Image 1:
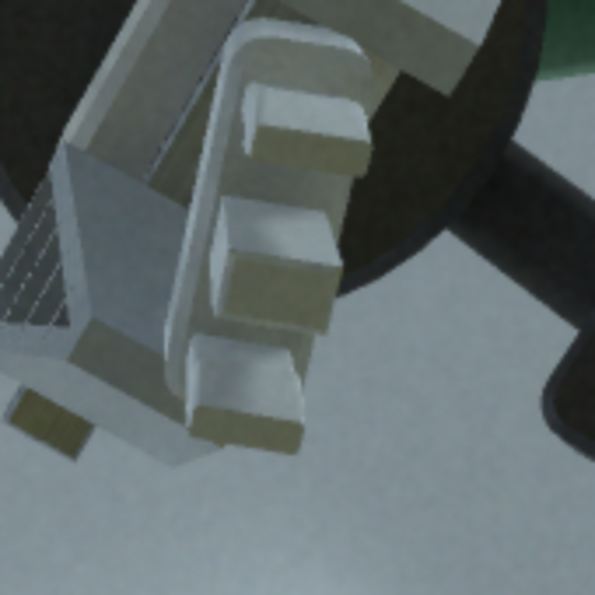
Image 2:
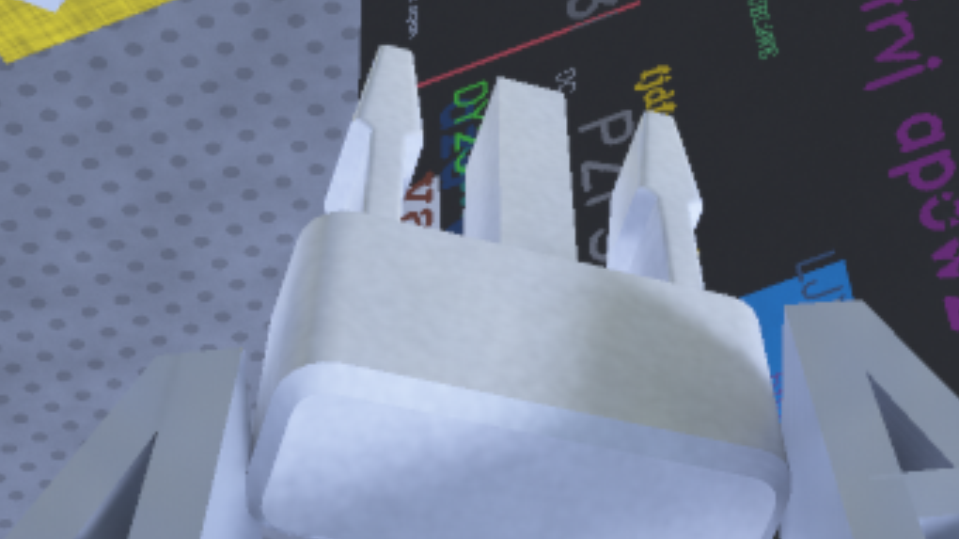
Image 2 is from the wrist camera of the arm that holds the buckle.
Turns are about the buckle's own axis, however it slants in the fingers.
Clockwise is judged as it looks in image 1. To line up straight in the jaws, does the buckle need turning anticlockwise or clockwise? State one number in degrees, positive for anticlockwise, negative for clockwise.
-19
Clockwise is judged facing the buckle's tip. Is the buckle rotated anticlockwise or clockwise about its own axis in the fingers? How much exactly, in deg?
19 deg anticlockwise
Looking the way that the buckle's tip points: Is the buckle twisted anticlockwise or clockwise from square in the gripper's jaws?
clockwise
